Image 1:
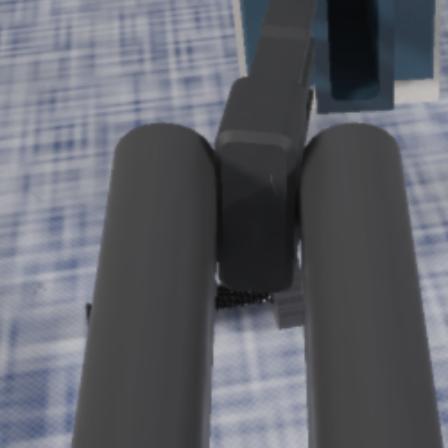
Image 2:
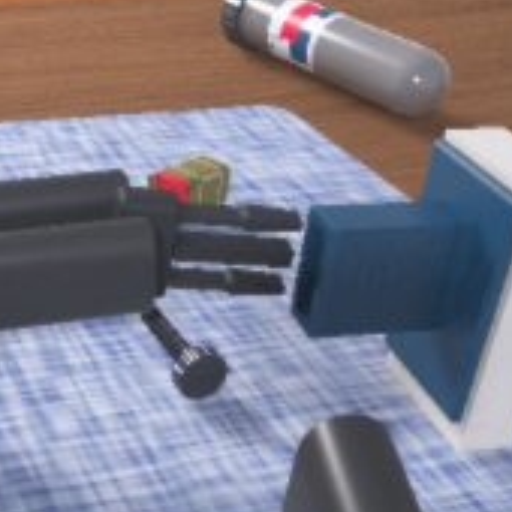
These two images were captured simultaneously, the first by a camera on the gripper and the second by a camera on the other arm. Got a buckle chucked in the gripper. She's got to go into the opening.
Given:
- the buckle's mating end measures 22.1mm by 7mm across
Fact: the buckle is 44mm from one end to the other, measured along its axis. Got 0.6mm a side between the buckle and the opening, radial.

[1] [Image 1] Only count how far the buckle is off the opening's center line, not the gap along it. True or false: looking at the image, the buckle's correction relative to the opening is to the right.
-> True
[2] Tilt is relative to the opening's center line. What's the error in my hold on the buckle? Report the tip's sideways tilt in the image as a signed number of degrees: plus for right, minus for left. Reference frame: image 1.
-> 7°
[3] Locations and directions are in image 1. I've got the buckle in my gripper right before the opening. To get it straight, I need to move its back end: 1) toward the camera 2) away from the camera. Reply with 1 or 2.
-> 2
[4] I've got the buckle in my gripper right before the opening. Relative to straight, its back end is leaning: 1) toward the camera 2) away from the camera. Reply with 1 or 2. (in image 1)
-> 1
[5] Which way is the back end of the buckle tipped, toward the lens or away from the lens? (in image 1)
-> Toward the lens
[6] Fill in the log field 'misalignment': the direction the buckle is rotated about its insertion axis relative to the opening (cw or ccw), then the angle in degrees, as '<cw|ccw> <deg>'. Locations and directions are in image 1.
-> cw 4
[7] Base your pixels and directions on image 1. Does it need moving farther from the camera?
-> Yes.
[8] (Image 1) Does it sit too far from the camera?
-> No.
